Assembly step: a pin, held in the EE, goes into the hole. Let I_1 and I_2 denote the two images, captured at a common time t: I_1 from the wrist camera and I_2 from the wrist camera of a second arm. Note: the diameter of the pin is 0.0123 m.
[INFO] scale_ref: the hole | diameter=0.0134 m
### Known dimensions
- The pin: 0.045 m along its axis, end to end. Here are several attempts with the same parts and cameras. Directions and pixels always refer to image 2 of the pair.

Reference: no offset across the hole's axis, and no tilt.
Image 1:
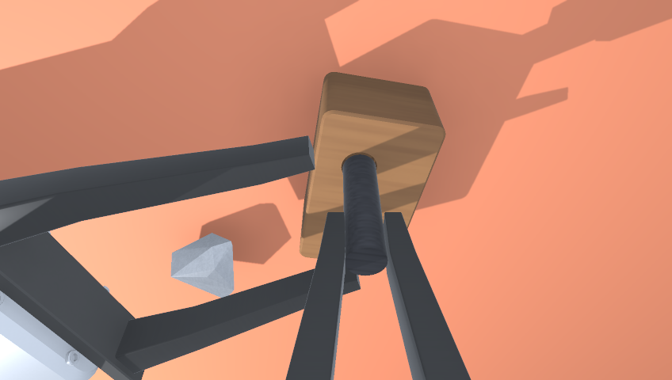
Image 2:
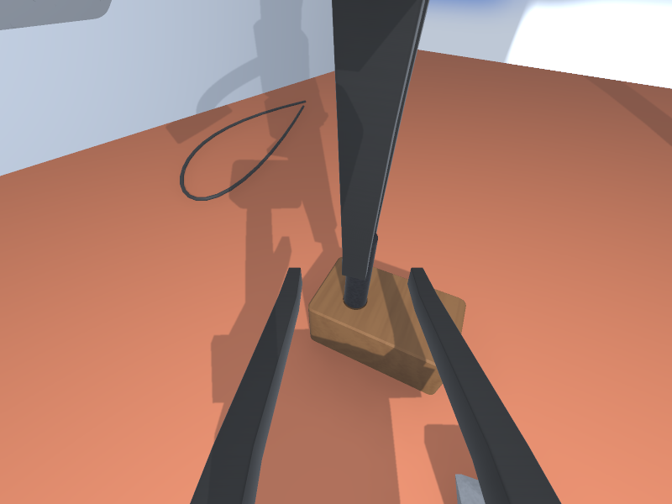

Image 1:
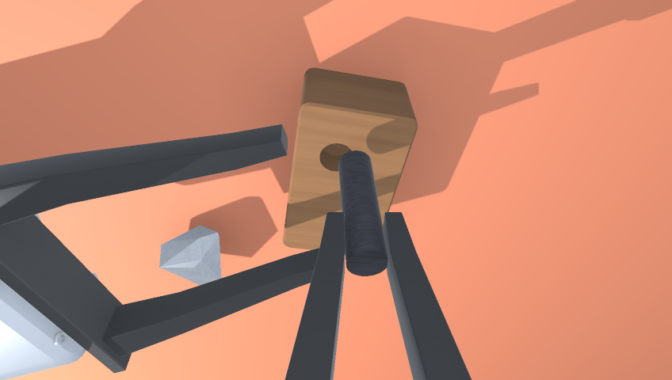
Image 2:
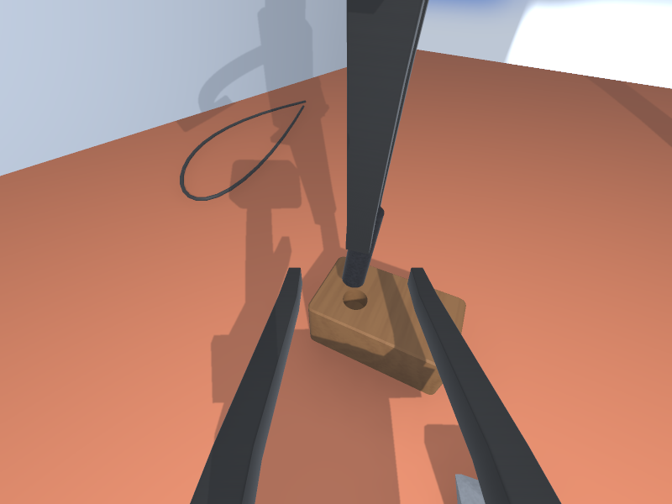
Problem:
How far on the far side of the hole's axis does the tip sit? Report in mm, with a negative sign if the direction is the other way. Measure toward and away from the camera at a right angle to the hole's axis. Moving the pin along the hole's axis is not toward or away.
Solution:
7.0

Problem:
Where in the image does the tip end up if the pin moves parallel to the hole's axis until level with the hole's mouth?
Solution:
[352, 288]

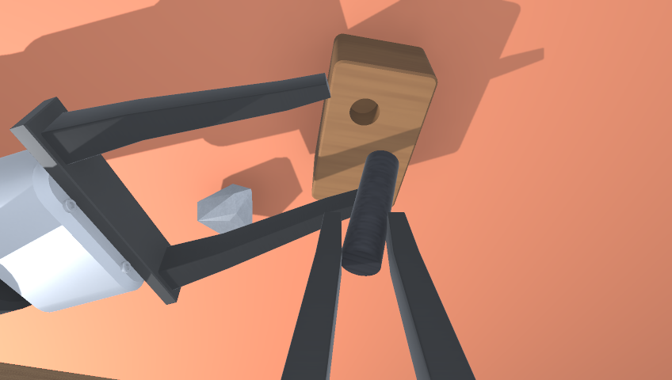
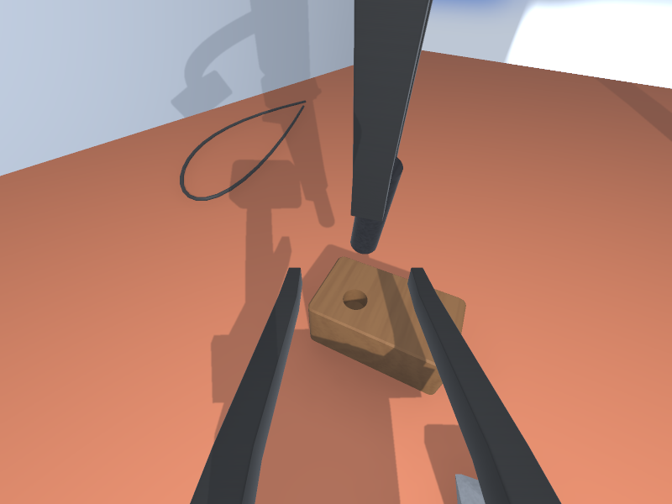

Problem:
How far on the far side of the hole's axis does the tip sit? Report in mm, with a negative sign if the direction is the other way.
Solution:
4.3

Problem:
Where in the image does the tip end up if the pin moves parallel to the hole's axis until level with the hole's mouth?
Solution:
[356, 293]
